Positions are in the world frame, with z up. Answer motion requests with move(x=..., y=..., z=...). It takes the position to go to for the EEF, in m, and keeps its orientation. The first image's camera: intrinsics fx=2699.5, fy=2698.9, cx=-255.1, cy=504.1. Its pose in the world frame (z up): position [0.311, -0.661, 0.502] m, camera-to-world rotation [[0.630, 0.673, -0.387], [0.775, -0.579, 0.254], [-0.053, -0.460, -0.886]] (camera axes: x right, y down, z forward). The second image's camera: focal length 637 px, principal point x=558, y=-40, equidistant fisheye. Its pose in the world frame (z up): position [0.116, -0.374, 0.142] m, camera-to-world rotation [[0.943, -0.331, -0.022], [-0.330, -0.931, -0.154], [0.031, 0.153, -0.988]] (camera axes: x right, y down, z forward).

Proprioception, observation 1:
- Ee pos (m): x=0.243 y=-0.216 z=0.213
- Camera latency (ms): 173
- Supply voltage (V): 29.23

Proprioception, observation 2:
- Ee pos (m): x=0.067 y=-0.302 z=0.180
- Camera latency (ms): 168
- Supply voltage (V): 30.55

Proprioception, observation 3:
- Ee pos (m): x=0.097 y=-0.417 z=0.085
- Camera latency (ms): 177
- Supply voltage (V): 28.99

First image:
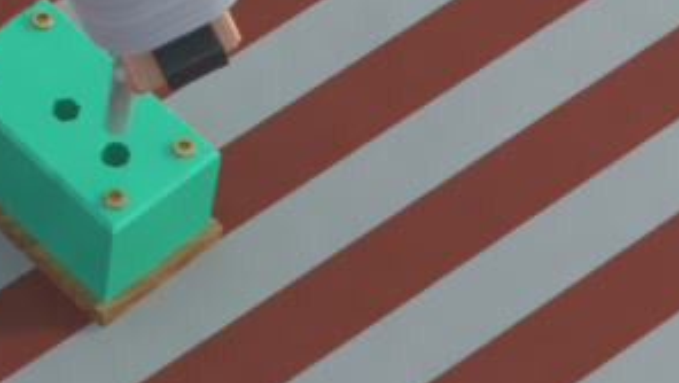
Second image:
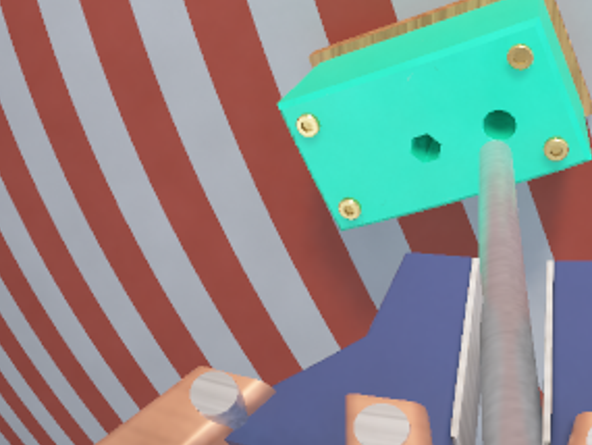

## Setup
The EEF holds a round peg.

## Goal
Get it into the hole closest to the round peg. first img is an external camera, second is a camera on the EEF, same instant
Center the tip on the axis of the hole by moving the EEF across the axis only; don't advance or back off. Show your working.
Now at x=0.097 y=-0.417 z=0.085
Move by x=0.000 y=0.001 z=0.000
x: 0.097 + 0.000 = 0.097
y: -0.417 + 0.001 = -0.416
z: 0.085 + 0.000 = 0.085
Answer: move(x=0.097, y=-0.416, z=0.085)
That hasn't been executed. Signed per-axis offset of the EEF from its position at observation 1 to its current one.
x=-0.146 y=-0.201 z=-0.128
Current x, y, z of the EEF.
x=0.097 y=-0.417 z=0.085
